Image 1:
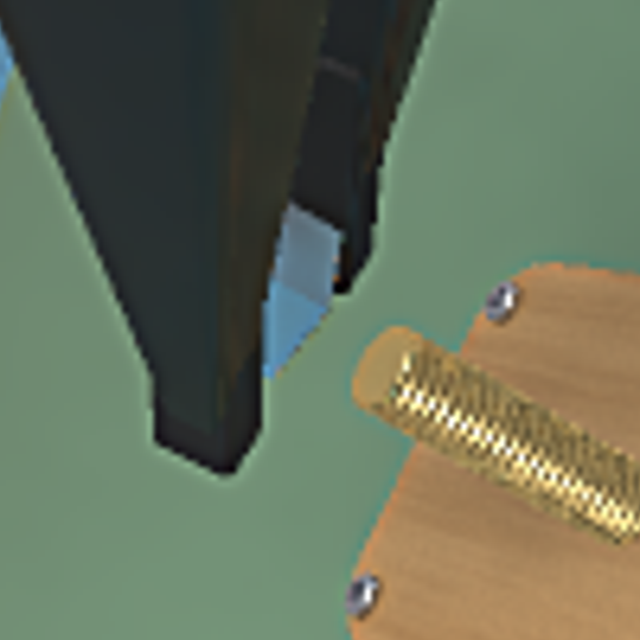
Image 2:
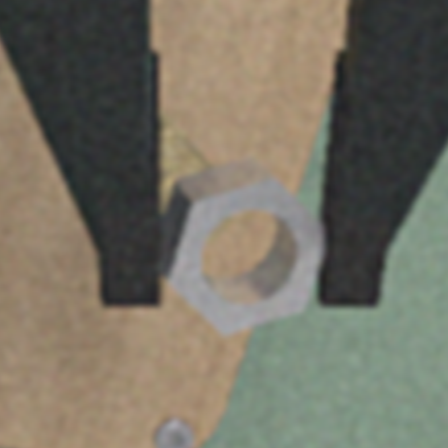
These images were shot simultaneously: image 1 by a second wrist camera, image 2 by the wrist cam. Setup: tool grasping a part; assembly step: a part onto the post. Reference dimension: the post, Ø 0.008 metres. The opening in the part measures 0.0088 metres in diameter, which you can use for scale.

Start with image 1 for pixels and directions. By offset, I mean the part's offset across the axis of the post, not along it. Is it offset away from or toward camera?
Toward
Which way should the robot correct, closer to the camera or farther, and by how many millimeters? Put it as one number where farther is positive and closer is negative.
+1.6 mm
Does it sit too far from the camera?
No.
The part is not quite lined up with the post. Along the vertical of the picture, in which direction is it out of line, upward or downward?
Upward
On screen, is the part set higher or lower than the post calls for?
higher
